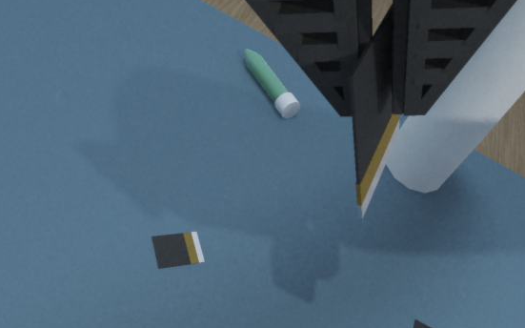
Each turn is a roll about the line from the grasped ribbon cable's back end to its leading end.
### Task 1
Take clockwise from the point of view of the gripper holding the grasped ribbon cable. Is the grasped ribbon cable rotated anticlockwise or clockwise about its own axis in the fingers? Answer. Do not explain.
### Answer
clockwise
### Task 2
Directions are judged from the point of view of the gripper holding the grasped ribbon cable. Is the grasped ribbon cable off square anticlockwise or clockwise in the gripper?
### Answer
clockwise
